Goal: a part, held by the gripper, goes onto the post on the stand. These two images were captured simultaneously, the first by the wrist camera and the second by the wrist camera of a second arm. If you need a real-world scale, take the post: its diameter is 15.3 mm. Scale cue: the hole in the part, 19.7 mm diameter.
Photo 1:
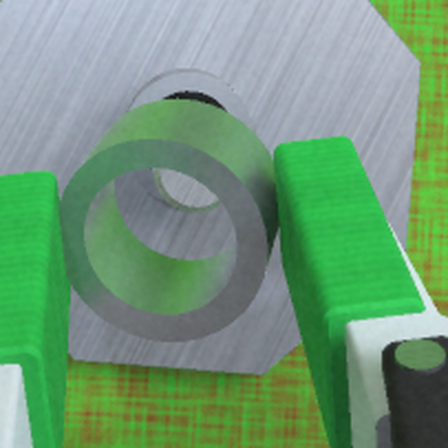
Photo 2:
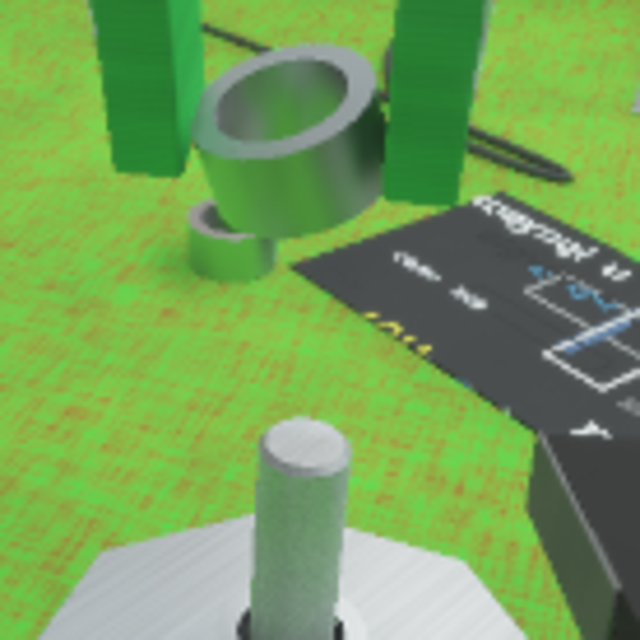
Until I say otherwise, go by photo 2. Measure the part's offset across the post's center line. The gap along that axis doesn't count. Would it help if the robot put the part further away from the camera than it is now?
No
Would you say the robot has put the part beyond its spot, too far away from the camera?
Yes
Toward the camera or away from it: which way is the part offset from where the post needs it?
Away
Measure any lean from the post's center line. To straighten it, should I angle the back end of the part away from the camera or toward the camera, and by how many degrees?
Away from the camera, 12 degrees
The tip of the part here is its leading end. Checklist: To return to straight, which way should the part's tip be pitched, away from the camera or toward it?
The tip should be pitched 12° toward the camera.
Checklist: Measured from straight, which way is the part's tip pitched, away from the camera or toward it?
The tip is pitched 12° away from the camera.
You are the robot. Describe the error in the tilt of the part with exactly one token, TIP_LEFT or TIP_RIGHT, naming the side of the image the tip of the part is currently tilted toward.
TIP_RIGHT
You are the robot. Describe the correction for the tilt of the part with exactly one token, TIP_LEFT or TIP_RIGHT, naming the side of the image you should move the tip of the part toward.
TIP_LEFT
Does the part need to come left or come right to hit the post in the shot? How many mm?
Right, 2.8 mm
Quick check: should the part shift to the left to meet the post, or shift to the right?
It should shift to the right.
